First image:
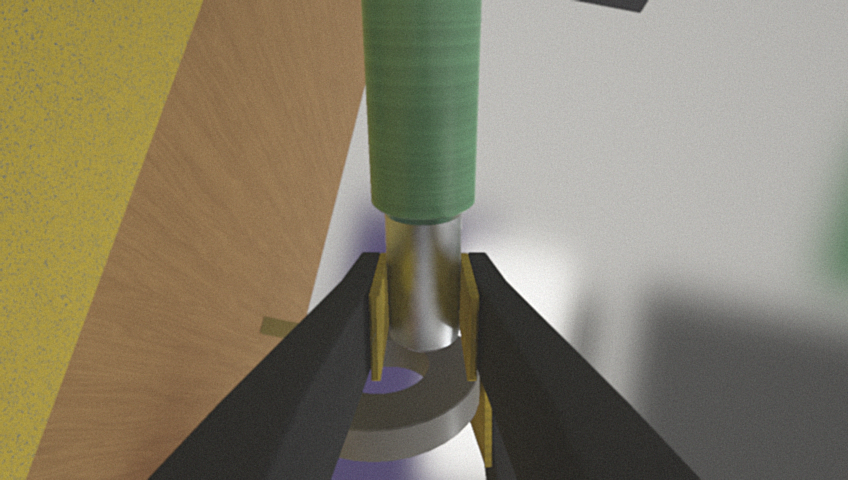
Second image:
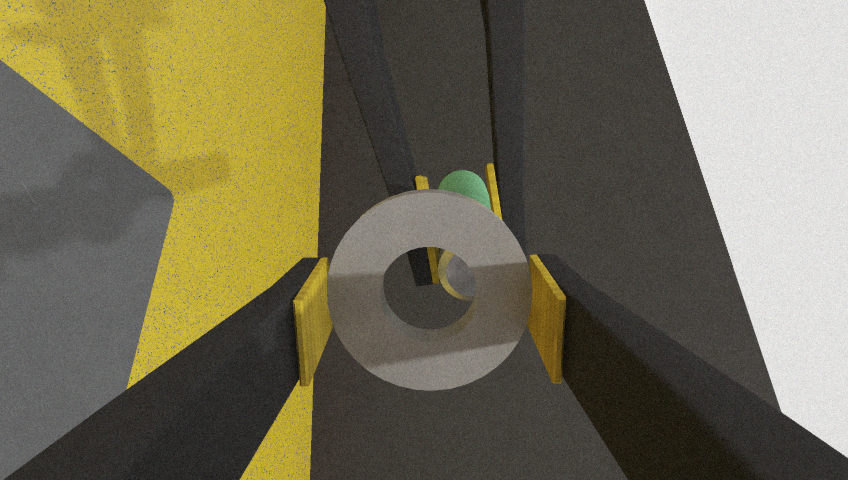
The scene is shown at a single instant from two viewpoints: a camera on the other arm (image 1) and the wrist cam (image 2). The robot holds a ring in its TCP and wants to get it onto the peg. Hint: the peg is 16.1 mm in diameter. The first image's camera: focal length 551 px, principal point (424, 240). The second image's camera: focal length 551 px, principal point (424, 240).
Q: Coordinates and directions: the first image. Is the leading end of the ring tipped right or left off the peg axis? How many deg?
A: left, 1.5 degrees
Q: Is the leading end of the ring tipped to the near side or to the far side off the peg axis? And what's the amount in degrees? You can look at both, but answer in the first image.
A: far side, 3.6 degrees
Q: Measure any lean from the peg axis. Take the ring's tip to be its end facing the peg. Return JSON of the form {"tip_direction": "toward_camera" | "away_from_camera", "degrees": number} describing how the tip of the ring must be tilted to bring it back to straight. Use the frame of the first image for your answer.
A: {"tip_direction": "toward_camera", "degrees": 3.6}
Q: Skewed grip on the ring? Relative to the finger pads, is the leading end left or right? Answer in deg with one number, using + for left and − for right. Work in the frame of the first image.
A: -1.4
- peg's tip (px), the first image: (424, 336)
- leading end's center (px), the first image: (383, 365)
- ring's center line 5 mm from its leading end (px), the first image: (384, 382)
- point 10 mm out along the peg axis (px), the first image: (424, 371)
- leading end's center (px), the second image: (429, 285)
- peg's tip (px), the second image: (470, 272)
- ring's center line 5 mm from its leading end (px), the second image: (429, 291)
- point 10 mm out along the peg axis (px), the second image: (472, 286)
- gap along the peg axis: 0.72 cm
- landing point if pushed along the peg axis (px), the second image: (430, 275)
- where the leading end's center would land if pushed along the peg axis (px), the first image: (381, 339)
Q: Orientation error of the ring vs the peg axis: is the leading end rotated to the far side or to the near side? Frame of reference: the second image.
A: far side
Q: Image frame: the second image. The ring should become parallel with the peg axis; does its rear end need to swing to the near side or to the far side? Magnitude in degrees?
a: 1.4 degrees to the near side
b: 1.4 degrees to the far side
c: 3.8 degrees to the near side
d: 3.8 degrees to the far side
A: d
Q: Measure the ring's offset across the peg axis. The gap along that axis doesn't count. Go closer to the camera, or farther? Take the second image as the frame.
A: Closer.
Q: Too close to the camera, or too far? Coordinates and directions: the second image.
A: Too far.
